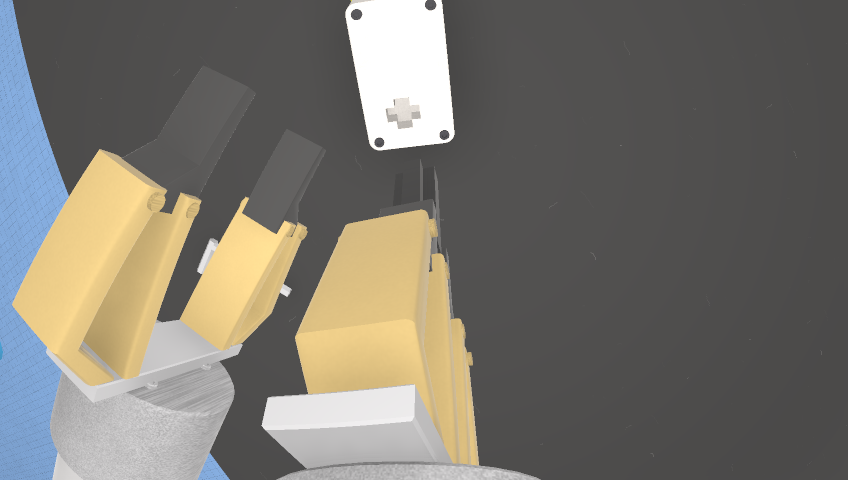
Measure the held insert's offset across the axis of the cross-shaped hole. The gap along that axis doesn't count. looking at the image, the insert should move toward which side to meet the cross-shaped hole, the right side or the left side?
the left side
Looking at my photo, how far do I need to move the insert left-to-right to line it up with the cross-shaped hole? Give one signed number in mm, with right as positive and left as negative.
-5.8 mm
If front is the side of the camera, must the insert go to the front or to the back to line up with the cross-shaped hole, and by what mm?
To the front, 1.9 mm.
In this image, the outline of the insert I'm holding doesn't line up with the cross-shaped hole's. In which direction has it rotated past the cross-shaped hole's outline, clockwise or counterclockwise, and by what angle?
Counterclockwise, 7°.
